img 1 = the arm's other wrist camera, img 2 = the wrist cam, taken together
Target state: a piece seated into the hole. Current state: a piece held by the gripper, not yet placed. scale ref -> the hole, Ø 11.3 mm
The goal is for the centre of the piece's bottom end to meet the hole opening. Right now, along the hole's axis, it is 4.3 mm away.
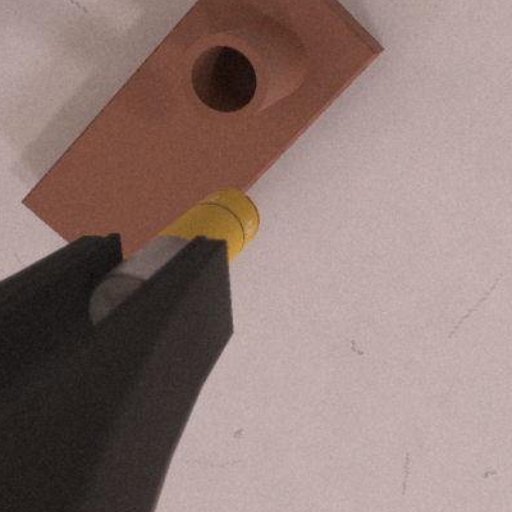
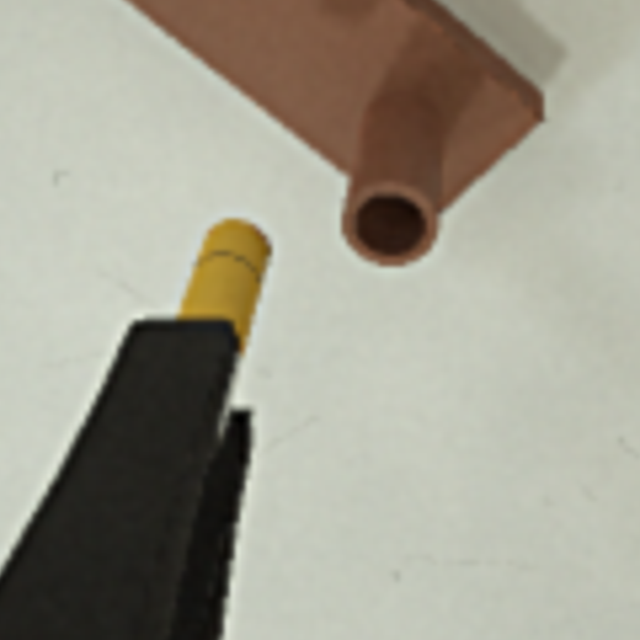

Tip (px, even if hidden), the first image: x=230, y=217
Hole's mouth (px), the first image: x=223, y=79
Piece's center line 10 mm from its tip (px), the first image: x=212, y=233
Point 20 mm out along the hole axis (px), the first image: x=183, y=95
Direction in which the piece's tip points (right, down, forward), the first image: [0.03, -0.32, 0.95]
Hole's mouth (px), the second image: x=389, y=225
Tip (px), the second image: x=237, y=246
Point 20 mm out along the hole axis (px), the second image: x=380, y=299
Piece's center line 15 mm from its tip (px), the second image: x=220, y=303
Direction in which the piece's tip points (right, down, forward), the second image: [-0.01, -0.53, 0.85]
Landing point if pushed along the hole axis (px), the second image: x=242, y=231
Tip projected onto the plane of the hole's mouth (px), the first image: x=237, y=210

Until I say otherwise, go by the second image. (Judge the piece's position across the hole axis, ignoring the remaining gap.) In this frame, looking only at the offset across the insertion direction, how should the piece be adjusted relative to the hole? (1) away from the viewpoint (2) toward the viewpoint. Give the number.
2

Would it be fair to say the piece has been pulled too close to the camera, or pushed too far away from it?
pushed

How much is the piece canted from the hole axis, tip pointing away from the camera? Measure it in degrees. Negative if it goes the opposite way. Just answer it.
0

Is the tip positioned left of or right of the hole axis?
Left

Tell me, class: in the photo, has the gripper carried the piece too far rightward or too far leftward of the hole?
It has carried it too far leftward.
